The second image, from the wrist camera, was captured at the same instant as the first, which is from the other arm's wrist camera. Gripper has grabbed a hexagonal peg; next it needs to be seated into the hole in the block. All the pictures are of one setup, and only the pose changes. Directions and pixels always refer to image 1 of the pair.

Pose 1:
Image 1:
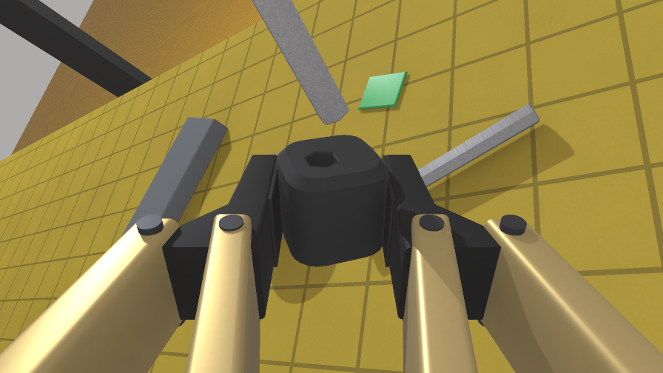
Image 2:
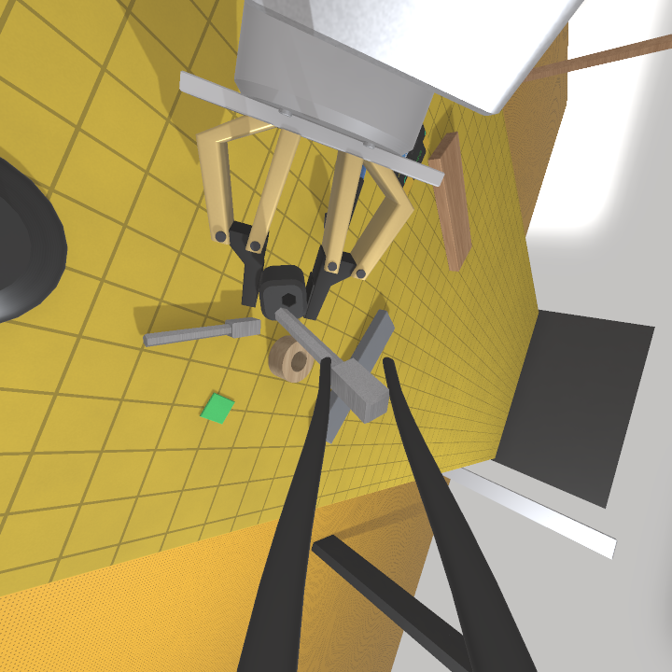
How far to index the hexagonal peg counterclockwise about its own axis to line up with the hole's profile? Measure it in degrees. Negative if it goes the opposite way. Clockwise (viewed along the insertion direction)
0

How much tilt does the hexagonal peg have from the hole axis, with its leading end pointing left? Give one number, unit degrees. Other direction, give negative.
-26

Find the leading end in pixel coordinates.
(335, 116)

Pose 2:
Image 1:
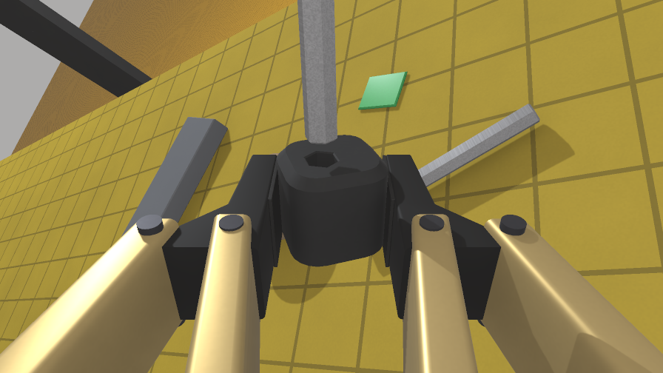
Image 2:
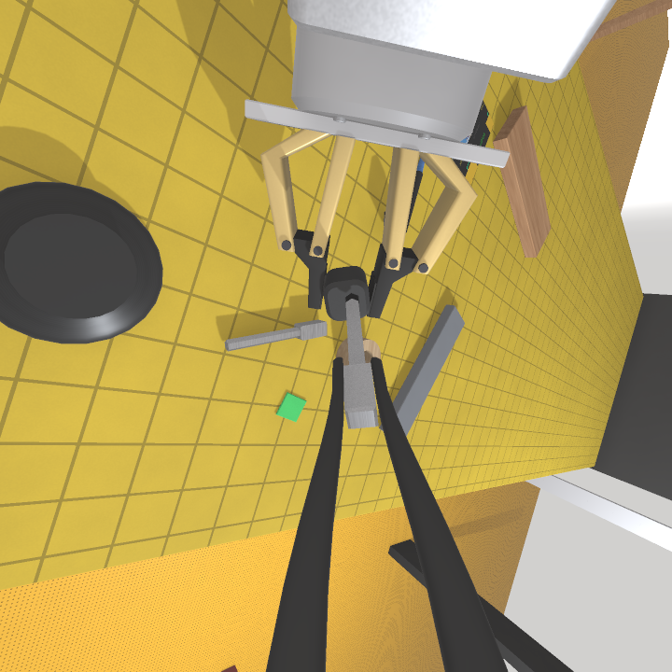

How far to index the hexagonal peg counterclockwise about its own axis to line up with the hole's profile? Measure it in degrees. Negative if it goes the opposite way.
0

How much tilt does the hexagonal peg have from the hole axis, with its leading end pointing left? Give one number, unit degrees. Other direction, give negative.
-1

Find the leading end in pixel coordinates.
(321, 139)
